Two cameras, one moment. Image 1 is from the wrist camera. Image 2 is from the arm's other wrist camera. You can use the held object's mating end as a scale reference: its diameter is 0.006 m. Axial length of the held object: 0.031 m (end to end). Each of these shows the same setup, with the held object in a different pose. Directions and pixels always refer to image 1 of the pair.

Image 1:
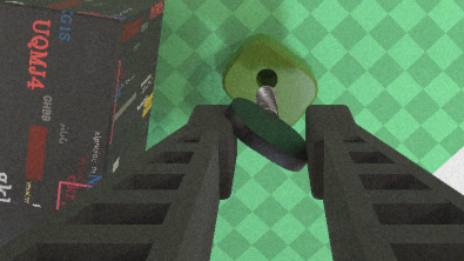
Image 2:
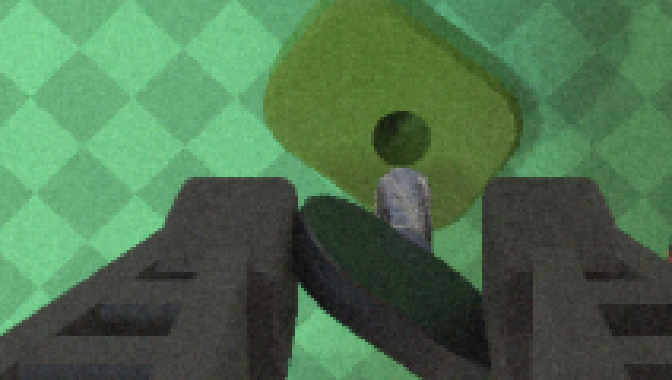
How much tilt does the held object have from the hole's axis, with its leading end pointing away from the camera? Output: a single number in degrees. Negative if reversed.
-2

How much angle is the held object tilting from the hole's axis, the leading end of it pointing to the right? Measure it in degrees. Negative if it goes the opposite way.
-2
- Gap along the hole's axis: 15 mm

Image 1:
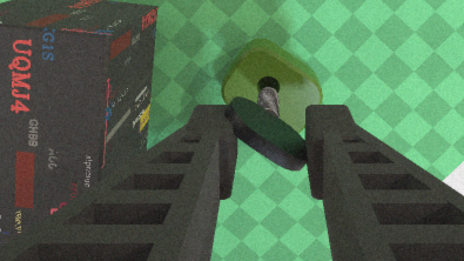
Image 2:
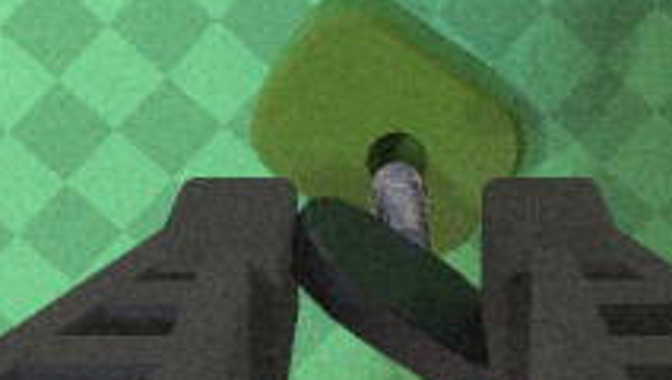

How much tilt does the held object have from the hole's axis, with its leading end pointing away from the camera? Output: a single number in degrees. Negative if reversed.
0

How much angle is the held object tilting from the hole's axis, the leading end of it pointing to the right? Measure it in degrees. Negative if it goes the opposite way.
0
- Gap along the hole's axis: 8 mm

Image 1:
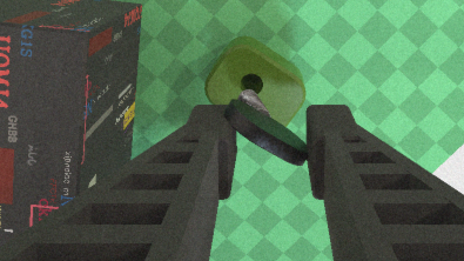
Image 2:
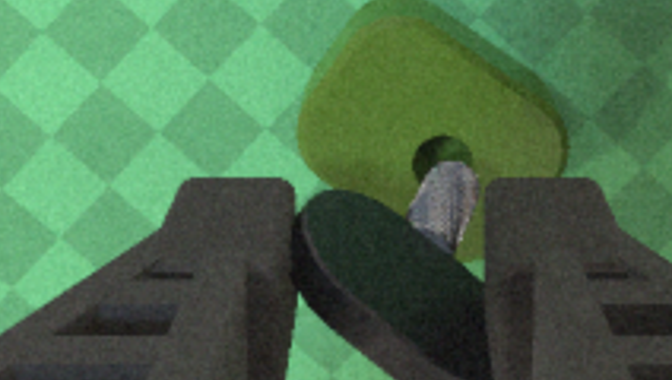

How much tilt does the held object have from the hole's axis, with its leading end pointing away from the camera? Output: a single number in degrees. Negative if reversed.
4

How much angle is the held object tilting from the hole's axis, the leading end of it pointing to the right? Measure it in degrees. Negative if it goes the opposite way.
-14
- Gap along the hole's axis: 9 mm

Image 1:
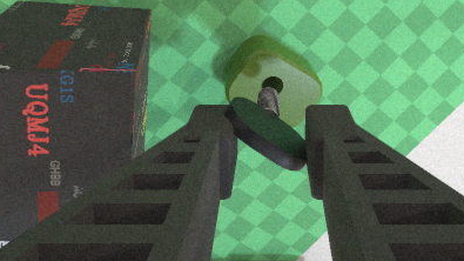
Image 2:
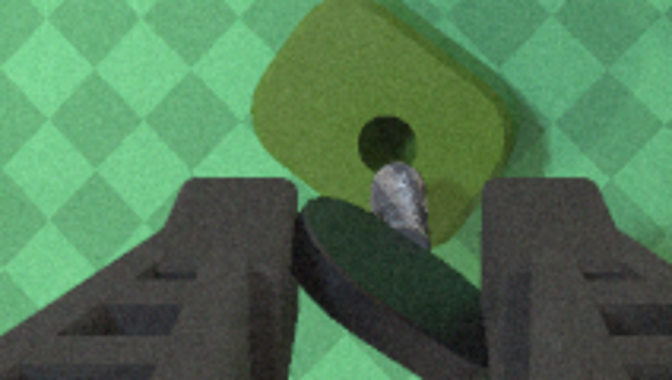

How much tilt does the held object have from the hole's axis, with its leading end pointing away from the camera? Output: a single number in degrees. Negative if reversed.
12

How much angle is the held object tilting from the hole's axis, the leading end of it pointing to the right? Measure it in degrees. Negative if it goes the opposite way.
7
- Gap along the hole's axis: 10 mm

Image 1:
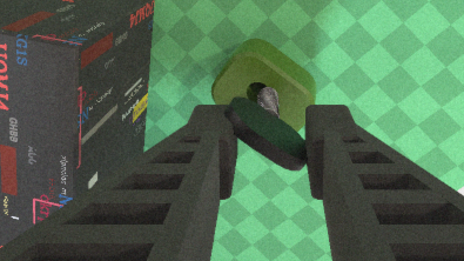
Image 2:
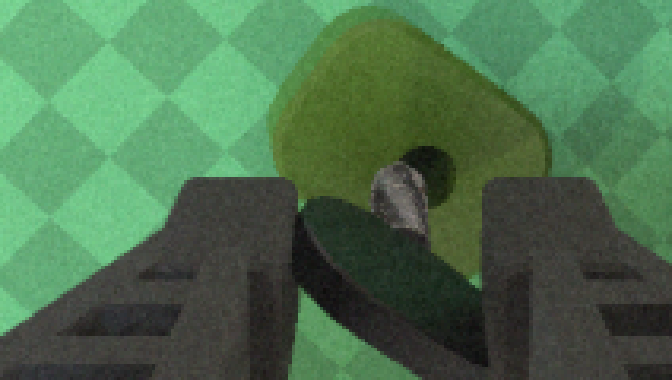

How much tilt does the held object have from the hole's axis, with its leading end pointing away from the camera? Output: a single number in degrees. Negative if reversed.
9

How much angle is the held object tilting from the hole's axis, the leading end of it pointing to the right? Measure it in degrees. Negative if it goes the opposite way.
-6
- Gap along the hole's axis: 2 mm

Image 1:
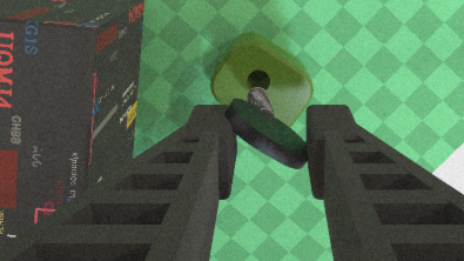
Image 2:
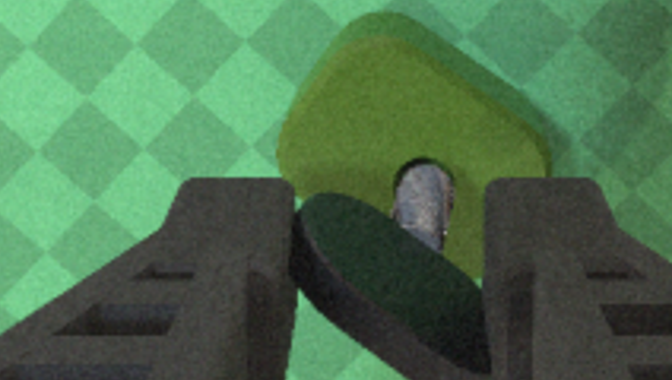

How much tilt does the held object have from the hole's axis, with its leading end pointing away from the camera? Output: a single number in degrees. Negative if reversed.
0

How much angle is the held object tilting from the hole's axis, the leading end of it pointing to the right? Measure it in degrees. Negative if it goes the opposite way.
-6
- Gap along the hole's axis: 6 mm
